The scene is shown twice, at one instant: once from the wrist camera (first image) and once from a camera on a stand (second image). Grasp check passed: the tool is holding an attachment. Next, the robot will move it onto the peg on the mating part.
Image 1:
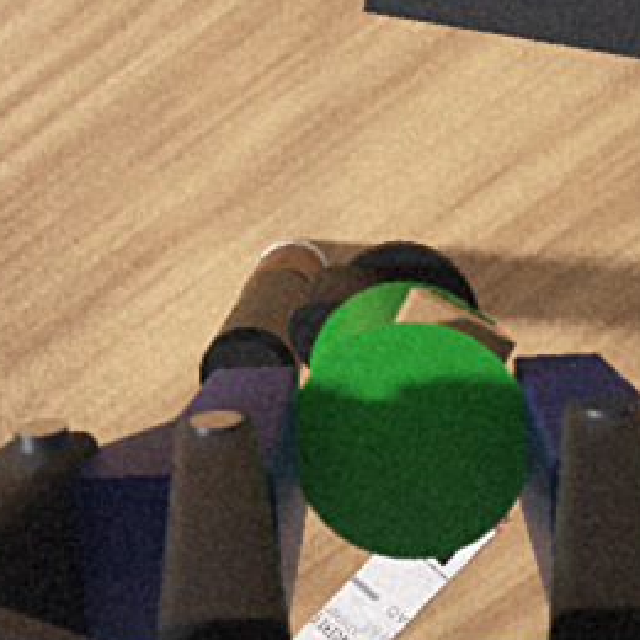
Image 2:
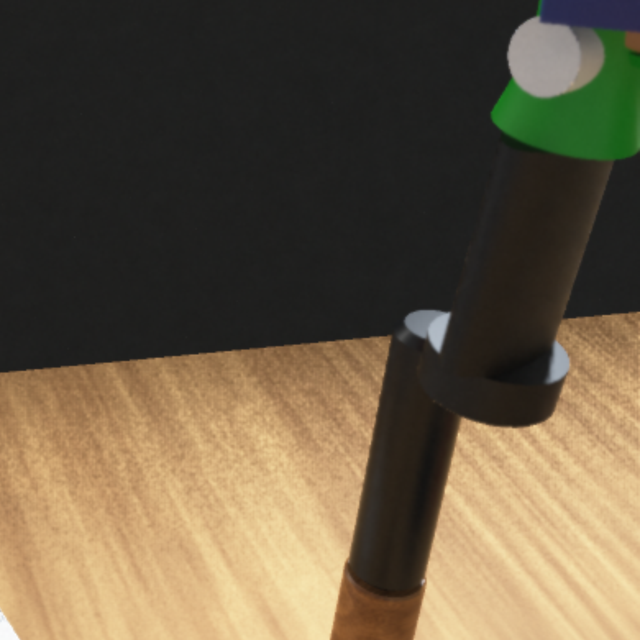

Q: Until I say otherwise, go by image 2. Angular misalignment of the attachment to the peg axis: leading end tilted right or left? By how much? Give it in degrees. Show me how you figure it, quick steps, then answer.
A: Leading end at (485, 388)
50 mm back along its center line: (562, 136)
If it were straight, that would be at (546, 132)
The difference has a component of 16.6 px right
At about 6.33 px/mm, that's 16.6 / 6.33 = 2.6 mm
Its tail end leans asin(2.6 / 50) = 3° that way, so its leading end points left
Final answer: Left, 3°
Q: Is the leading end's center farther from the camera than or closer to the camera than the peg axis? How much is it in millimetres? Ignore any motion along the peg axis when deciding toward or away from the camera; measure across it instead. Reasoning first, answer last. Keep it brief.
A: Image 2: leading end at (485, 388), peg at (437, 325)
Image 1: leading end at (400, 315), peg at (247, 378)
Let g be the gap along the axis, d the offset away from image 2's camera, and s the offset to the right in image 2
s ≈ 11.2 mm
In image 2 it looks -9.5 mm out along the axis: 0.89 g + 0.46 d - 0.01 s = -9.5
In image 1 it looks 19.0 mm across the axis (right is positive): -0.9 d - 0.43 s = 19.0
Solving: g = 3.1 mm, d = -26.5 mm
Final answer: Closer, 26.5 mm
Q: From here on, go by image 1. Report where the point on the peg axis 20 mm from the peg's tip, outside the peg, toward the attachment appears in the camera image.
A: (232, 411)
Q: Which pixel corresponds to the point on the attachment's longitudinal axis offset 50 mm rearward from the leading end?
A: (404, 375)
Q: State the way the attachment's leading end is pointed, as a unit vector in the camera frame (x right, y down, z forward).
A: [0.05, -0.07, 1.00]
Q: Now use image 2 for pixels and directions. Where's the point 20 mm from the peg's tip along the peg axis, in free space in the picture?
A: (456, 237)
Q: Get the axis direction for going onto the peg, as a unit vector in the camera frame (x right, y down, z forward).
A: [-0.07, 0.87, 0.48]
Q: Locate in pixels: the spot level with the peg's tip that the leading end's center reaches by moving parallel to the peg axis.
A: (481, 403)
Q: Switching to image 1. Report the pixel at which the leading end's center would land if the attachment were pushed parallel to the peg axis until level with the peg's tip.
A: (399, 311)
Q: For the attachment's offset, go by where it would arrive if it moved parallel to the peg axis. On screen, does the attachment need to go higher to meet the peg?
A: No
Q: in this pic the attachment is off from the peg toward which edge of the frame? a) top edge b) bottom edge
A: a
